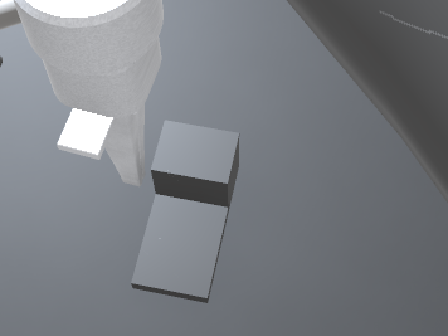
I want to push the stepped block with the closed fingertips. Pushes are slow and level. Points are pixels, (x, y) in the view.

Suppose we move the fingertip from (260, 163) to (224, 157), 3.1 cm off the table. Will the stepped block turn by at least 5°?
Yes
